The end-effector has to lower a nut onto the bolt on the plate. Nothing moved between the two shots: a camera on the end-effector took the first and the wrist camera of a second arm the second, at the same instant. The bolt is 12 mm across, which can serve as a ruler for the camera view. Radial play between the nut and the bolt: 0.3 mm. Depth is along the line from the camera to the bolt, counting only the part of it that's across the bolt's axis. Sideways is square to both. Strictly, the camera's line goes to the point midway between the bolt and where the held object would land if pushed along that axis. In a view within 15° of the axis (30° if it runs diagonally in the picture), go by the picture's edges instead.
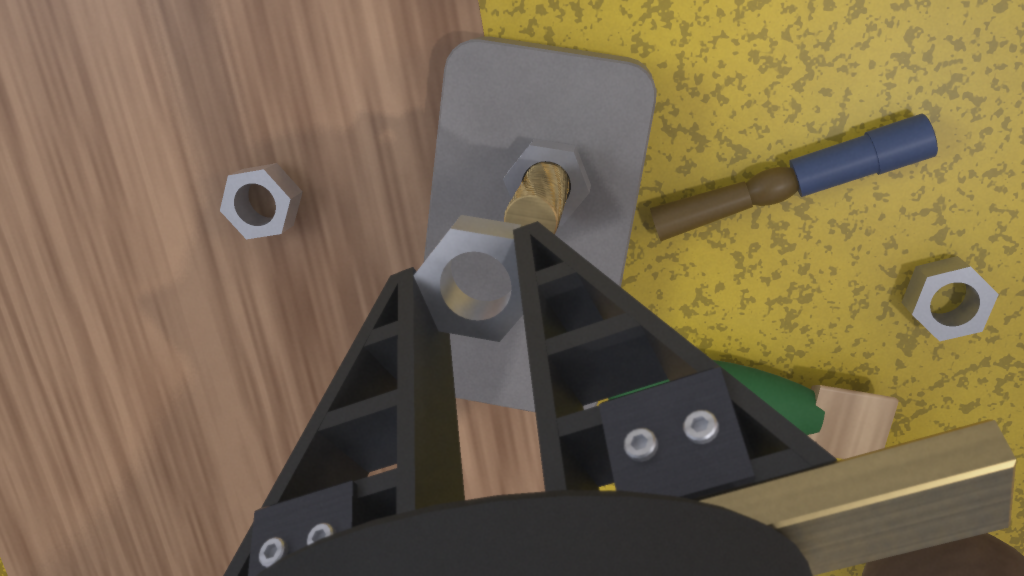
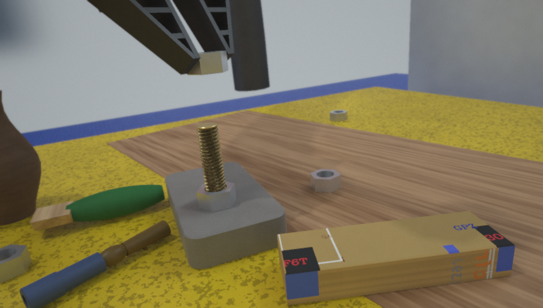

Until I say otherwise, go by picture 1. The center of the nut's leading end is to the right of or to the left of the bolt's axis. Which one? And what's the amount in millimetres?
4.2 mm left
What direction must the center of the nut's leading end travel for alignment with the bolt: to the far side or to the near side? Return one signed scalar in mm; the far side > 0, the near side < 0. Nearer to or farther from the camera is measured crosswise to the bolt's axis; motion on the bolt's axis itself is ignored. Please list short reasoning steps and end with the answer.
Picture 1: leading end at (484, 268), bolt at (530, 221)
Picture 2: leading end at (208, 72), bolt at (206, 124)
Let g be the gap along the axis, d the offset away from picture 1's camera, and s the offset to the right in picture 1
s ≈ -4.2 mm
In picture 1 it looks 11.4 mm out along the axis: 0.27 g + 0.96 d + 0.04 s = 11.4
In picture 2 it looks 27.0 mm out along the axis: 0.98 g + 0.22 d + 0.02 s = 27.0
Solving: g = 26.6 mm, d = 4.6 mm
So: -4.6
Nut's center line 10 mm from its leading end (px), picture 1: (475, 286)
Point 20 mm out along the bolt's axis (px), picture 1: (519, 247)
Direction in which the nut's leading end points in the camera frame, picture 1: [0.13, -0.32, 0.94]
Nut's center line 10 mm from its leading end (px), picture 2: (205, 52)
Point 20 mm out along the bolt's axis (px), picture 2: (201, 87)
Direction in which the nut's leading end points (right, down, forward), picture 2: [0.08, 0.95, 0.31]
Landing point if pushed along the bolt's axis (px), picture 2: (215, 122)
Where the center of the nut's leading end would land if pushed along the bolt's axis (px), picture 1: (504, 231)
